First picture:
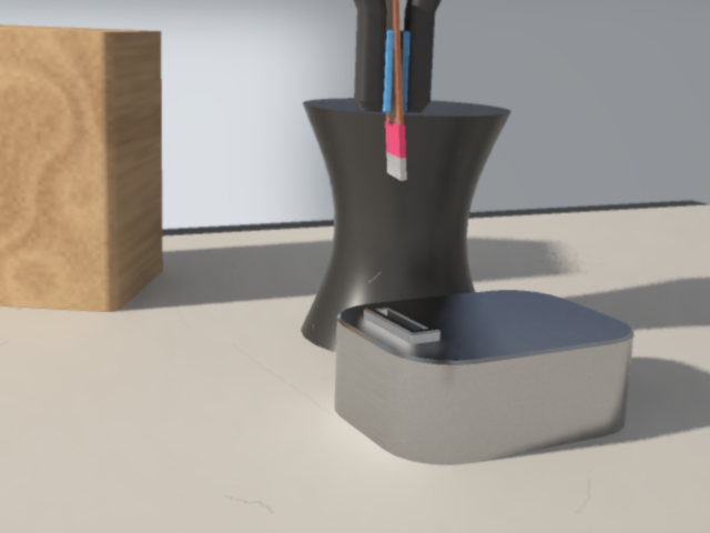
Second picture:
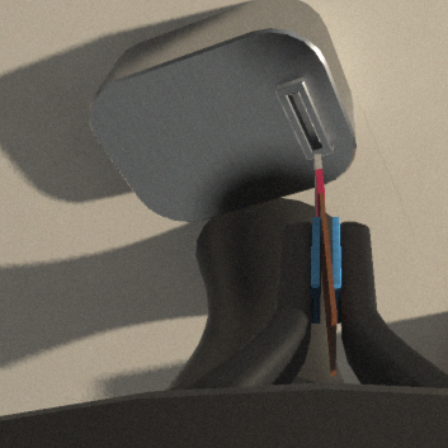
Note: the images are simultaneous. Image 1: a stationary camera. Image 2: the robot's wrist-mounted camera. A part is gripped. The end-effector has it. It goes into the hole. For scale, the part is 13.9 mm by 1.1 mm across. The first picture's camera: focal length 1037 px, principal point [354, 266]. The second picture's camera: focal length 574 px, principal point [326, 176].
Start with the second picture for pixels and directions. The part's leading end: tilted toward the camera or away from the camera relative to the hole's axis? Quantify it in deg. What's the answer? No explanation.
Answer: toward, 2.5°

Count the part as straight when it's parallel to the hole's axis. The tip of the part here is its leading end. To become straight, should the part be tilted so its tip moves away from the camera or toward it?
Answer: It should be tilted so its tip moves away from the camera.

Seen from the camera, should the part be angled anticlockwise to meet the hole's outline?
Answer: Yes

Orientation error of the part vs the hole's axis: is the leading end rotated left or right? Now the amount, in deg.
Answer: left, 4.4°

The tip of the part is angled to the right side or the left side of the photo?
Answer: It is angled to the left side.

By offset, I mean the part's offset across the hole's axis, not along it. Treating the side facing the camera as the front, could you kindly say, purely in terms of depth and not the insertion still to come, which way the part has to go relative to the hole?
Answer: Toward the back

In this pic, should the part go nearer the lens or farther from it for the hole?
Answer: Farther

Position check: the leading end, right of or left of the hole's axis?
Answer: right

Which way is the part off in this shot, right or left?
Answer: It's off to the right.

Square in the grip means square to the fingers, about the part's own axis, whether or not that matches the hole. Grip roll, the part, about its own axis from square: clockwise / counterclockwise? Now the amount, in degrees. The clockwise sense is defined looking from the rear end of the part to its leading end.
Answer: clockwise, 0.1°
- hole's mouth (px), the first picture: [400, 318]
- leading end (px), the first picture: [396, 176]
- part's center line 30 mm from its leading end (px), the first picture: [390, 12]
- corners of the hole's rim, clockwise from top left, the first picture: [377, 309], [387, 308], [426, 328], [415, 329]
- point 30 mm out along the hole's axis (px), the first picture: [408, 169]
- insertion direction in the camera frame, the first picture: [-0.04, 0.97, 0.23]
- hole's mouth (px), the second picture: [305, 123]
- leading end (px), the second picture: [317, 186]
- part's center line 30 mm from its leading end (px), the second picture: [332, 328]
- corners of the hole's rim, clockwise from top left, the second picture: [287, 96], [297, 92], [322, 148], [312, 151]
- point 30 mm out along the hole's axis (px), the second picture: [300, 210]
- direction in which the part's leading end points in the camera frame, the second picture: [-0.08, -0.63, 0.77]
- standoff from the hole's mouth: 29.3 mm
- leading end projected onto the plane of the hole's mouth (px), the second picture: [319, 103]
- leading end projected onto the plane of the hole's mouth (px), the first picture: [389, 325]

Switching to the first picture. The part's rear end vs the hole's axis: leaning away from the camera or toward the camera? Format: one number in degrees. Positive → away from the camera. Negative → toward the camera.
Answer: +1.8

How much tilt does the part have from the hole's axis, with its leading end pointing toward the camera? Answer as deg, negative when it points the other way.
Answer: +1.8
